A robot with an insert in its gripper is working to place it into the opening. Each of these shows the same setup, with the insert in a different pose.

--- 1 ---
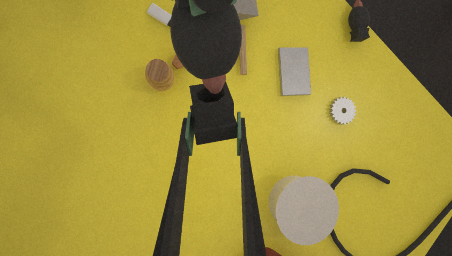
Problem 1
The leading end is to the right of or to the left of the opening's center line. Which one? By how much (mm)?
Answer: 3 mm right

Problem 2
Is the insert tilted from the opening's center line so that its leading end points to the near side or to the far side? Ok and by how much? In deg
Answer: 2.4° to the far side

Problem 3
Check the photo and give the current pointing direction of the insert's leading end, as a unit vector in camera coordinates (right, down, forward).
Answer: [0.10, 0.69, 0.72]

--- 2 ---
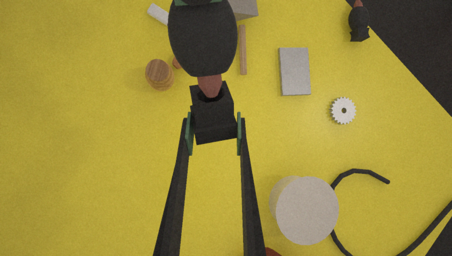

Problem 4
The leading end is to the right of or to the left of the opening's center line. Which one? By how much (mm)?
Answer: 1 mm right

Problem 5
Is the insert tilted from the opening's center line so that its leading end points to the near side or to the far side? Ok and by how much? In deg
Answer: 12.4° to the near side

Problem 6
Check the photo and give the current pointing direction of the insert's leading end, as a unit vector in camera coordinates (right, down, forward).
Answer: [0.10, 0.85, 0.52]

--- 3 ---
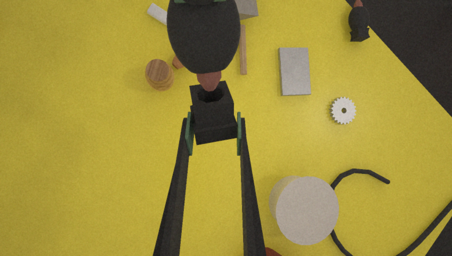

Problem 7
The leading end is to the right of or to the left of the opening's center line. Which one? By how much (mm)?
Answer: 0 mm

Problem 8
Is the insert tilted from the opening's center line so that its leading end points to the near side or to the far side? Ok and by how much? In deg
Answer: 0.0°

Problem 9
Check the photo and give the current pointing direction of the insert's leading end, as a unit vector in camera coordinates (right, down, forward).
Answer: [0.03, 0.73, 0.69]

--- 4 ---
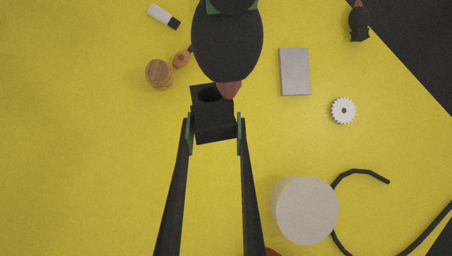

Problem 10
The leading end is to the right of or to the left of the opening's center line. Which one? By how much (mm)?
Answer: 9 mm right

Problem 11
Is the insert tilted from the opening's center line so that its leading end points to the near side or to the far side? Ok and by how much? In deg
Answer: 0.5° to the near side

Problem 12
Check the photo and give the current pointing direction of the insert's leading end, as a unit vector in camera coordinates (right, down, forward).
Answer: [0.03, 0.73, 0.68]

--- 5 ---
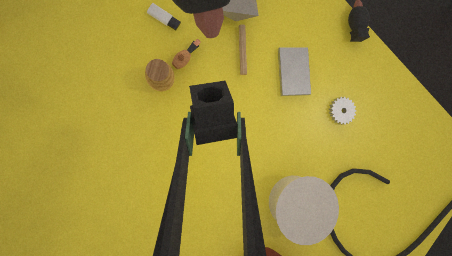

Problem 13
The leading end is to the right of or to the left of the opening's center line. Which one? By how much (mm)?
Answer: 3 mm right

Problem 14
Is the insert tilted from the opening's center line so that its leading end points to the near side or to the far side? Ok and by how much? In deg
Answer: 3.3° to the far side

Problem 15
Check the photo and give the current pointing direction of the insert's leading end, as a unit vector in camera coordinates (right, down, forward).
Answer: [0.14, 0.67, 0.73]

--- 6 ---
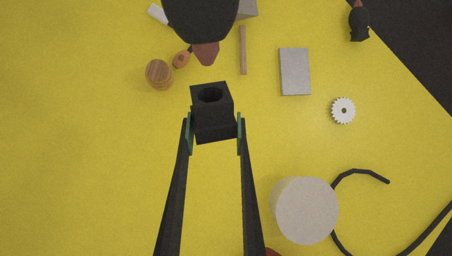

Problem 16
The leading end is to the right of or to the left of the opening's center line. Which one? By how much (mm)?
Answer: 0 mm

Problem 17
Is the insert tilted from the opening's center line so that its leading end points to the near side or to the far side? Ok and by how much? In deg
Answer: 0.0°

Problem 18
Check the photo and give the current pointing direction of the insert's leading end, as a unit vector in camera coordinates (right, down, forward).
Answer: [0.04, 0.73, 0.69]

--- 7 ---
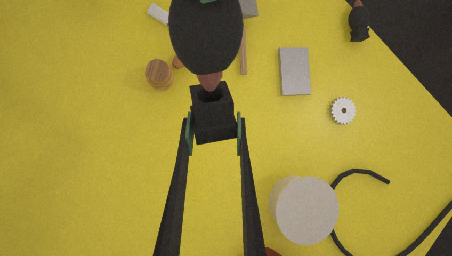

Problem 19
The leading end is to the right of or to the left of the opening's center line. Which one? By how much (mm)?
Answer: 0 mm

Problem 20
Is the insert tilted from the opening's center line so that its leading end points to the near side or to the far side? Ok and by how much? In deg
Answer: 2.4° to the far side

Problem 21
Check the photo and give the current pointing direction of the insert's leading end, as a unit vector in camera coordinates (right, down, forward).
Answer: [0.00, 0.70, 0.72]

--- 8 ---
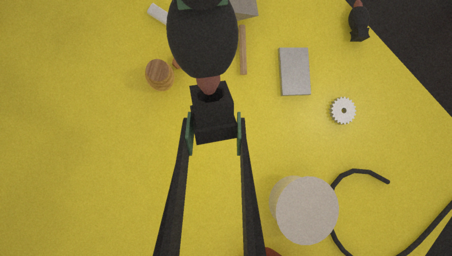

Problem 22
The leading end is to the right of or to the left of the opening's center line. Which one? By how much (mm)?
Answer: 0 mm

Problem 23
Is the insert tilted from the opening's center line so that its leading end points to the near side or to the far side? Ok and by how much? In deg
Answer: 0.0°

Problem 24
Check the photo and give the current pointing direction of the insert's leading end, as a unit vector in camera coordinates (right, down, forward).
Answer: [0.04, 0.72, 0.69]
